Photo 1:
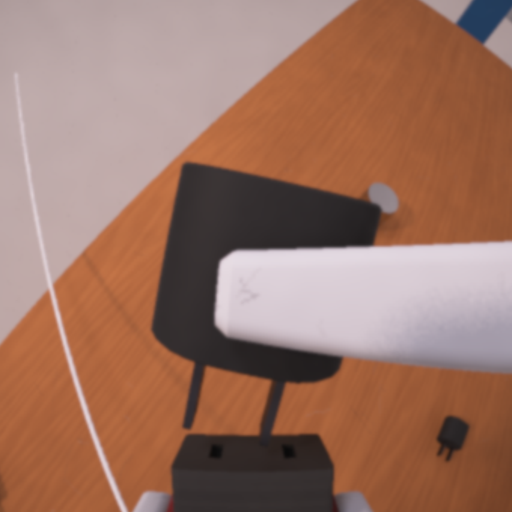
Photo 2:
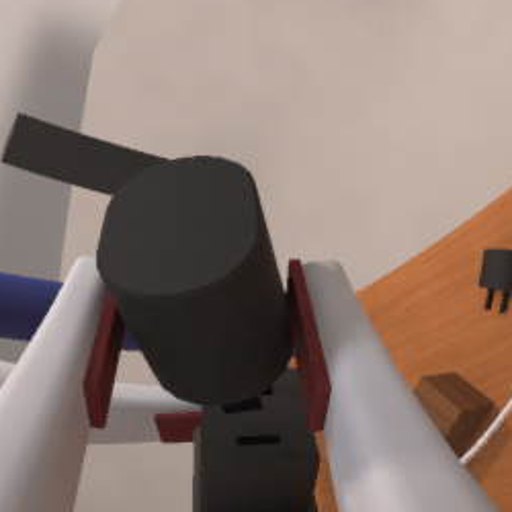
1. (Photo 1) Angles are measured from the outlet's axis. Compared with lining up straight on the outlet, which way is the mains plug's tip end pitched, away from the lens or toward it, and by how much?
Away from the lens, 15°

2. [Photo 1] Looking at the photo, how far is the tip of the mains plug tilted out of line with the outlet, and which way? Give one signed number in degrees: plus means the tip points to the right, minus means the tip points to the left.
-12°

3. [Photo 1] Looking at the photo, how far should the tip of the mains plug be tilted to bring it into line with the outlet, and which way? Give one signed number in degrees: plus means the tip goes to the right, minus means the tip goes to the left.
12°

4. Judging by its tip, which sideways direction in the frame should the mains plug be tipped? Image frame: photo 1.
Right

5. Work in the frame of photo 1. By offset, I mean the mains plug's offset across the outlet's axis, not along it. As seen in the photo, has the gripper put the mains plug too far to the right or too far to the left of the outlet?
It has put it too far to the left.

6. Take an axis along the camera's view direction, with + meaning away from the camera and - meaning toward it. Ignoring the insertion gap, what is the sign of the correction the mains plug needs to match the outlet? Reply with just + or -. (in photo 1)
+

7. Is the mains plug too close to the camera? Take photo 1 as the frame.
Yes.

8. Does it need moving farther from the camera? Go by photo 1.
Yes.
